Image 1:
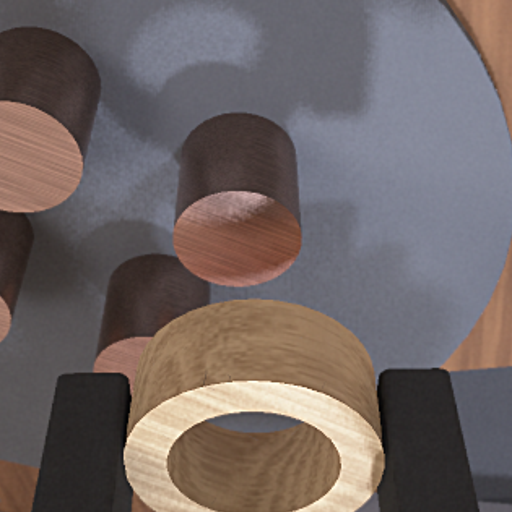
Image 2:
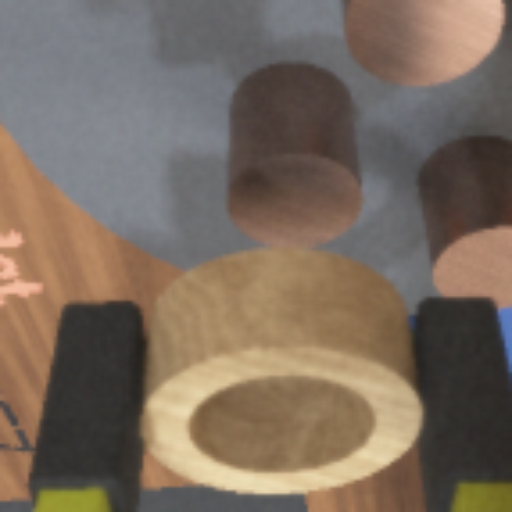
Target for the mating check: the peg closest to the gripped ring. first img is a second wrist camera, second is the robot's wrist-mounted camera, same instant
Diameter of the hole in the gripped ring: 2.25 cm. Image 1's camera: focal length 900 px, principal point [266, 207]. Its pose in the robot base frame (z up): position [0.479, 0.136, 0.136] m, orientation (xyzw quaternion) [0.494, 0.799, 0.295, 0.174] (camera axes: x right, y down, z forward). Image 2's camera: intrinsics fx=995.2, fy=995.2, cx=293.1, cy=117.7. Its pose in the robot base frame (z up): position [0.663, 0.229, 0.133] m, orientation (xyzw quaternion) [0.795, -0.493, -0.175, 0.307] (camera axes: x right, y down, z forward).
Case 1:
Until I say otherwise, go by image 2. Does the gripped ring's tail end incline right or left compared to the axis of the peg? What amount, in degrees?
1° right

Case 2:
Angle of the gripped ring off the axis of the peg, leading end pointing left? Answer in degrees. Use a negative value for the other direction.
1

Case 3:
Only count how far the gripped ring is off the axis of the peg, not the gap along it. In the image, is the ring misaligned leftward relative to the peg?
Yes

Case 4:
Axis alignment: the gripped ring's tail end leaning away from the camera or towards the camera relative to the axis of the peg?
Away

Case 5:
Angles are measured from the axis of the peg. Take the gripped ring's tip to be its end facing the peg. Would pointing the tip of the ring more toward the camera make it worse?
Yes

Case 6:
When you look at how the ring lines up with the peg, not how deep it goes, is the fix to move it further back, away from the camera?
Yes

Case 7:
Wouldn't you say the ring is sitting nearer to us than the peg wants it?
Yes
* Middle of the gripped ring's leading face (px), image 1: [255, 383]
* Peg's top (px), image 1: [237, 240]
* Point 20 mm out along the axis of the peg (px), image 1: [235, 334]
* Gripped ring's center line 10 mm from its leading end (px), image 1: [254, 441]
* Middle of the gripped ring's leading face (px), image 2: [278, 328]
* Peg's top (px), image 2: [294, 203]
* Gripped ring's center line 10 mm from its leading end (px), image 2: [281, 397]
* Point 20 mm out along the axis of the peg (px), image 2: [298, 309]
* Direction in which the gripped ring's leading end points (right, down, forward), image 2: [-0.04, -0.68, 0.73]
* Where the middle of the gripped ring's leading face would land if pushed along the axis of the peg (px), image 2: [276, 186]
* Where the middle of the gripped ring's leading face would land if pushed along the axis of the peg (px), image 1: [254, 257]

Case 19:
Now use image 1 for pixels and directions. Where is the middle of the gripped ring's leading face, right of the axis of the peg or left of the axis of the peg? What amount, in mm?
3 mm right

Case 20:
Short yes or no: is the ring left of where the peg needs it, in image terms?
No
